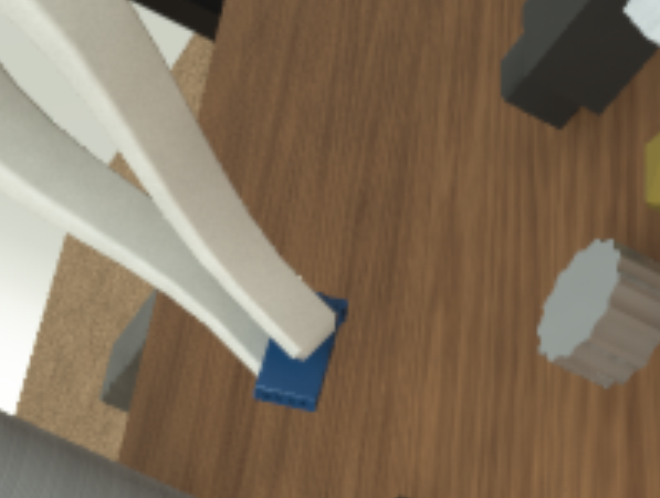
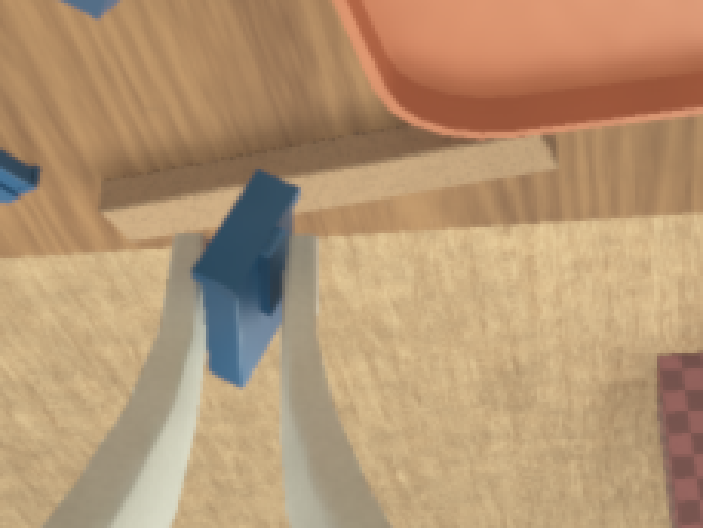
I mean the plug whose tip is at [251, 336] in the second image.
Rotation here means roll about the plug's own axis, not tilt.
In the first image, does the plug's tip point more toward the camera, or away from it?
toward
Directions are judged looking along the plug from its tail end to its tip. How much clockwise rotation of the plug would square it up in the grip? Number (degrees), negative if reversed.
-26.7
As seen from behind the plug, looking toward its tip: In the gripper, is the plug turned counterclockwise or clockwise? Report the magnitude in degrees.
clockwise, 26.7 degrees
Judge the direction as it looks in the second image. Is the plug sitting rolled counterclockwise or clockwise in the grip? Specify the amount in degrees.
clockwise, 26.7 degrees
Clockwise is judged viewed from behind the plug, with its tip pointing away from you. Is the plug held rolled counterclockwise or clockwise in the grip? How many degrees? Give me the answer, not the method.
clockwise, 26.7 degrees
